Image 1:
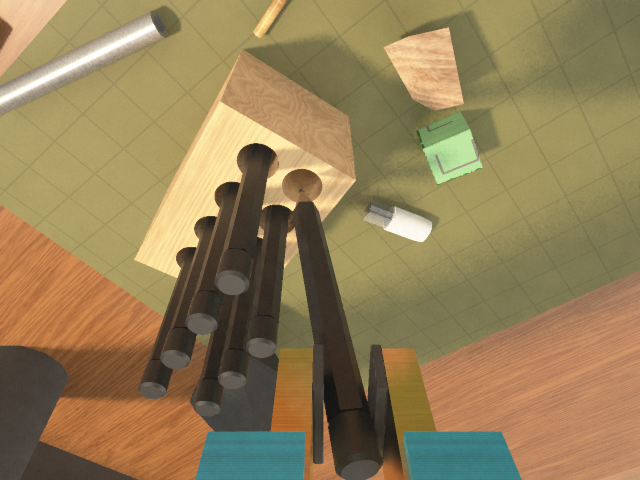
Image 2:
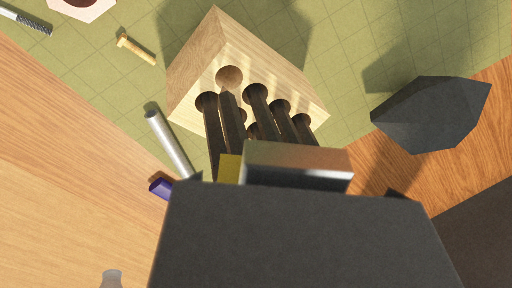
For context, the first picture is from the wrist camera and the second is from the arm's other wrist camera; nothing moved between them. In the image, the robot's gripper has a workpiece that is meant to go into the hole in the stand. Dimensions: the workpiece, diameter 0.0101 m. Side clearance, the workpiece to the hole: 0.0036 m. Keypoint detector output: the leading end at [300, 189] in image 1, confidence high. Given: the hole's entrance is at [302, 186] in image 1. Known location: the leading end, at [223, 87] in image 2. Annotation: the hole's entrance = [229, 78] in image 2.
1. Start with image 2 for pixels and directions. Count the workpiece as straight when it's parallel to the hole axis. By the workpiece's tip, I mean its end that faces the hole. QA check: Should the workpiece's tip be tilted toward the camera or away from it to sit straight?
The tip should be tilted 8.5° toward the camera.
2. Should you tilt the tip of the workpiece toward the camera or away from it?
toward
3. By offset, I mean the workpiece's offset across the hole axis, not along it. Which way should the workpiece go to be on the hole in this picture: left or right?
right
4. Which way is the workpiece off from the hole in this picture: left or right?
left
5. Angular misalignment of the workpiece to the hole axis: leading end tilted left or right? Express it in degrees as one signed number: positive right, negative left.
0.1
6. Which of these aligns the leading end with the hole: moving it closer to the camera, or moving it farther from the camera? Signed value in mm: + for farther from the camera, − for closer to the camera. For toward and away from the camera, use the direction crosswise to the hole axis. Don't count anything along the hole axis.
1.6
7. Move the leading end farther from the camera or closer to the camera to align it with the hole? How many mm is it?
Farther, 1.6 mm
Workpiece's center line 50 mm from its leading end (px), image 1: [317, 267]
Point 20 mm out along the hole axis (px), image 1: [300, 213]
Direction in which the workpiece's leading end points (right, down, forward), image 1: [-0.14, -0.57, 0.81]
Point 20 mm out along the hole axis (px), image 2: [234, 95]
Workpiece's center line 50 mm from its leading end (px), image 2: [233, 128]
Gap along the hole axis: 10.8 mm
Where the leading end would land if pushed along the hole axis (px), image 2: [220, 77]
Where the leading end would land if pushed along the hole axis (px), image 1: [301, 175]
